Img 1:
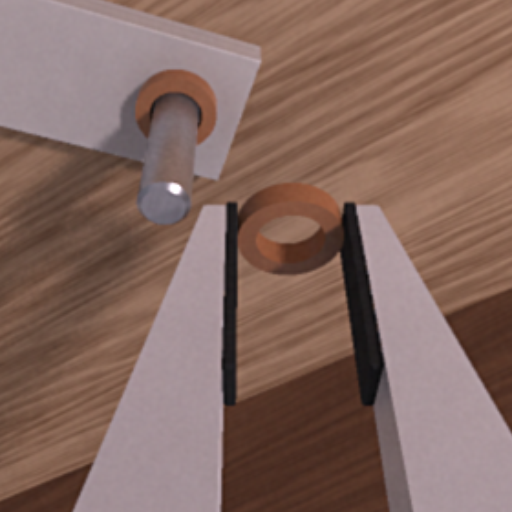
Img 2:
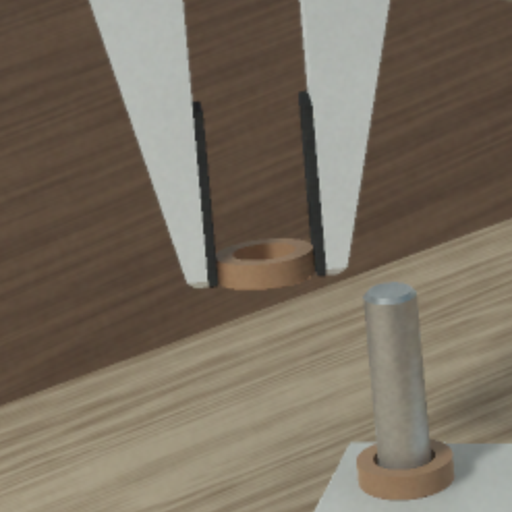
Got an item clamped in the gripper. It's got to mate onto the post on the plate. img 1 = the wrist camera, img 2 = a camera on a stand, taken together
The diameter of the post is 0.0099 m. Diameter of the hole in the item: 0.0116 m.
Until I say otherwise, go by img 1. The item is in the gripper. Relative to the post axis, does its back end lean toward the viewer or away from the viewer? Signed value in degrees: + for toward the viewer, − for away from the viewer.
-5.4
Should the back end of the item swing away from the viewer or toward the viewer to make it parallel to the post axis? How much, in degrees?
Toward, 5.4°
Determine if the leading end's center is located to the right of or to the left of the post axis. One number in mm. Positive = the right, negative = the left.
22.2
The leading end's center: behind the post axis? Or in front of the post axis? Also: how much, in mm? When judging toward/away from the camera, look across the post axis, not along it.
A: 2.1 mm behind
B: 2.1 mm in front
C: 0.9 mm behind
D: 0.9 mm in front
B
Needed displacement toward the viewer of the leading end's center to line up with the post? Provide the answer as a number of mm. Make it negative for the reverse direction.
-2.1
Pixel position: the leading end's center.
(288, 220)
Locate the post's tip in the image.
(163, 207)
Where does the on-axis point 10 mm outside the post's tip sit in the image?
(158, 243)
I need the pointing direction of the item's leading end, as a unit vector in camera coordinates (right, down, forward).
[-0.02, -0.68, 0.73]
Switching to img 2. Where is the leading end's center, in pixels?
(266, 277)
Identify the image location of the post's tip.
(389, 290)
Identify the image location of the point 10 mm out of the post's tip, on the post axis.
(384, 238)
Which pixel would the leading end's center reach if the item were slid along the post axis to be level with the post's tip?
(269, 306)
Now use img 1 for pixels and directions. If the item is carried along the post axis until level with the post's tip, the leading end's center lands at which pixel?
(286, 200)
